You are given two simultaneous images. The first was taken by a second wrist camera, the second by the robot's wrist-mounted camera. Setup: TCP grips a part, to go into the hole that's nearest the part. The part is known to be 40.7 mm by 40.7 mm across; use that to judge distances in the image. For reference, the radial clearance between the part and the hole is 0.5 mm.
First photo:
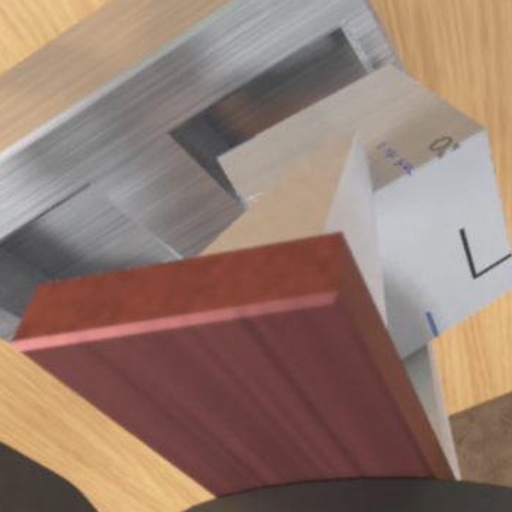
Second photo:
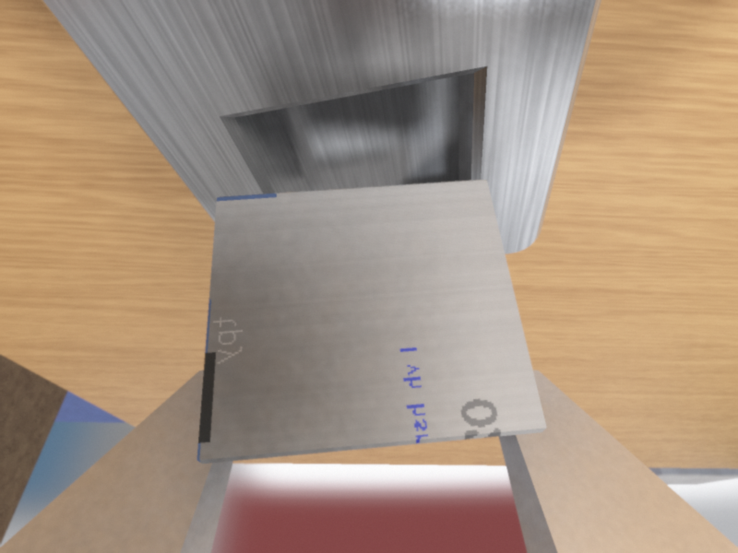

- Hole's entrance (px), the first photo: (309, 148)
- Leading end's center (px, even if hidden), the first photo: (337, 183)
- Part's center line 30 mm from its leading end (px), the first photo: (399, 253)
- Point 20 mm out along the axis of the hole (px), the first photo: (328, 200)
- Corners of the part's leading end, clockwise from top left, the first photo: (218, 156), (387, 65), (430, 203), (294, 284)
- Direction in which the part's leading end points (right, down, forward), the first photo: [-0.45, -0.52, 0.73]
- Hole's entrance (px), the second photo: (371, 192)
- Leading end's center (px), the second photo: (356, 246)
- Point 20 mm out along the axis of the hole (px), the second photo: (371, 270)
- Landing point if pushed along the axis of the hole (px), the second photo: (357, 202)
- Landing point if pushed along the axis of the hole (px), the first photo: (325, 152)

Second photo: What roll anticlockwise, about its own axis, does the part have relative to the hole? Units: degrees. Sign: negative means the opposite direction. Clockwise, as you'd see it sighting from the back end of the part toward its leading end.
-11

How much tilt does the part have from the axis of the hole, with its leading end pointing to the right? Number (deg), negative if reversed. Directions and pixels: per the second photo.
-5

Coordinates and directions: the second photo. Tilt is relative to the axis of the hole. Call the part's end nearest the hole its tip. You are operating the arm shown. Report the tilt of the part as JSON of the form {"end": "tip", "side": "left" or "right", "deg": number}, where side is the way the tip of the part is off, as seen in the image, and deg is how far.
{"end": "tip", "side": "left", "deg": 5}

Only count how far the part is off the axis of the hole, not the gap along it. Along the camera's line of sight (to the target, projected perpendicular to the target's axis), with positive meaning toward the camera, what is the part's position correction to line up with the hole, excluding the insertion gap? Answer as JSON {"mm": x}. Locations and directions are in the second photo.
{"mm": 3.1}

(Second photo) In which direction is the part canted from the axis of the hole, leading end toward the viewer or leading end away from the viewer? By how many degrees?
Toward, 12°

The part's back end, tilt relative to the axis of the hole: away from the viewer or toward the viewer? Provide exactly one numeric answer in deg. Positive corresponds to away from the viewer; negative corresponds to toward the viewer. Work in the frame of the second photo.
+12

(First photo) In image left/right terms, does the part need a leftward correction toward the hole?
Yes

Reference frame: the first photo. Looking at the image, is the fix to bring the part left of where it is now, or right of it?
The fix is to bring it left.
